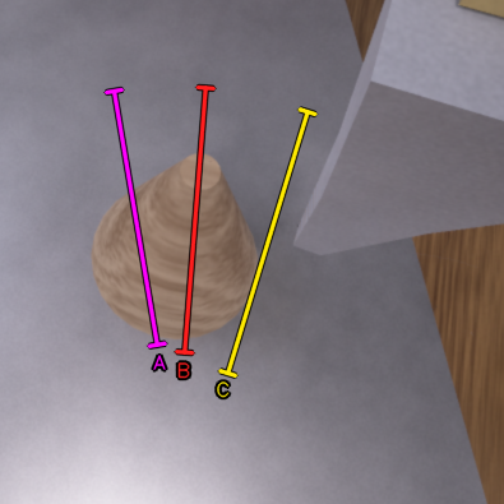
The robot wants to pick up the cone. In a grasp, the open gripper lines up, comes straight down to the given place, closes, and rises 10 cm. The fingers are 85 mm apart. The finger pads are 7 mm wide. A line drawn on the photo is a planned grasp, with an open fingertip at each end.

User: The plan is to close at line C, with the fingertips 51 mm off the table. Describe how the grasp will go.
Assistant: The fingers miss it, and close on air.
